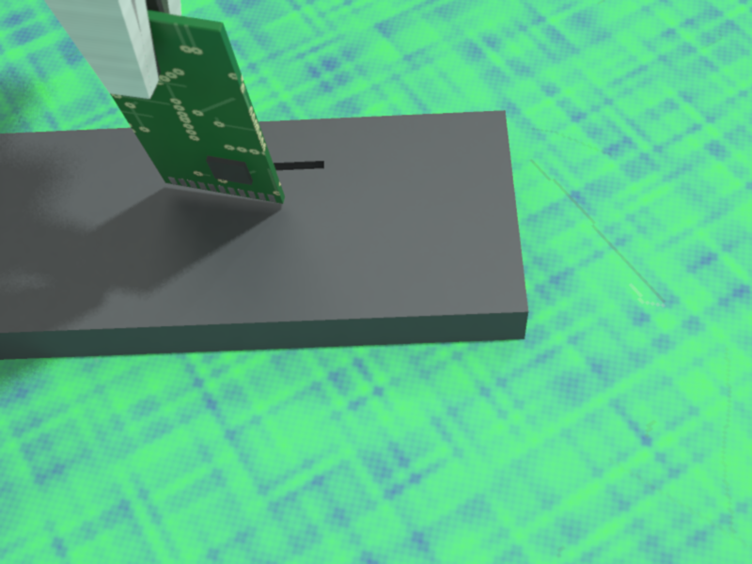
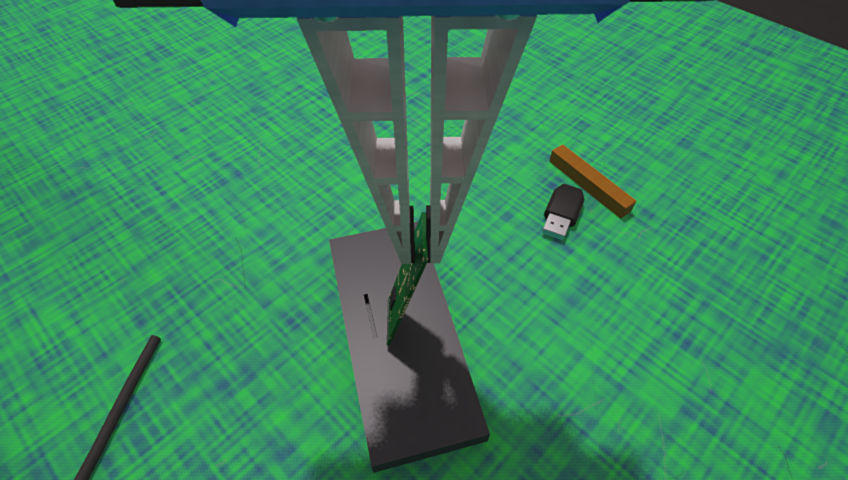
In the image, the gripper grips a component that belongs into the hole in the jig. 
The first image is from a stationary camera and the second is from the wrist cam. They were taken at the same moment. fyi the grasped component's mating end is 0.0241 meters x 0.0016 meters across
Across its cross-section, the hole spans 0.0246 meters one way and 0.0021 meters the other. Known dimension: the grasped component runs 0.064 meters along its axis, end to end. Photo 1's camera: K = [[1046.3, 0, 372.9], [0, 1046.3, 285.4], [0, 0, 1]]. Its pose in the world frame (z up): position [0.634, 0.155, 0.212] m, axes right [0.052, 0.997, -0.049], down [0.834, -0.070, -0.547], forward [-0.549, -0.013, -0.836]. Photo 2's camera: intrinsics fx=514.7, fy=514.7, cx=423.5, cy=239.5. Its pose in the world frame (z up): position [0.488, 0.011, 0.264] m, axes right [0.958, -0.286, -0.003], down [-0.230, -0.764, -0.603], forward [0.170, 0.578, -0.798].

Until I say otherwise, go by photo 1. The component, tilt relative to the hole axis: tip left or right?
right
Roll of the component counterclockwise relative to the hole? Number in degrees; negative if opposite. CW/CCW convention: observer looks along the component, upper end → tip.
-14
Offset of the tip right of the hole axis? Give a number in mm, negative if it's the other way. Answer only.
-8.5
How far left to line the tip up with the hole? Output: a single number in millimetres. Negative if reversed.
-8.5
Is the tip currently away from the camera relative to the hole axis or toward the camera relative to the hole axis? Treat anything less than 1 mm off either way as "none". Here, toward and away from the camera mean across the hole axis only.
toward
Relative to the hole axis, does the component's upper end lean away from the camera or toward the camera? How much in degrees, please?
toward, 15 deg
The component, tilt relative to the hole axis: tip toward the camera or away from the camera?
away
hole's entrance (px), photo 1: [263, 167]
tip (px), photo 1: [225, 190]
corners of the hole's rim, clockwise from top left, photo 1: [203, 165], [324, 160], [324, 168], [203, 173]
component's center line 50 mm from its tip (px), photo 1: [162, 62]
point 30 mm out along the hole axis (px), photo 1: [240, 59]
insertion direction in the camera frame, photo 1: [0.05, 0.55, 0.84]
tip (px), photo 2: [388, 322]
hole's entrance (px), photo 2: [370, 315]
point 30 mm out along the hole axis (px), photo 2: [364, 281]
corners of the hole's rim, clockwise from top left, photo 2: [363, 294], [367, 293], [377, 338], [373, 339]
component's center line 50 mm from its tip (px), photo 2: [415, 257]
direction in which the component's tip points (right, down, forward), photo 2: [-0.26, 0.63, 0.74]
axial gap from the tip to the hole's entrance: 2.5 mm
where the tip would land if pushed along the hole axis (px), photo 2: [389, 324]
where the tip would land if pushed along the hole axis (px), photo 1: [227, 197]
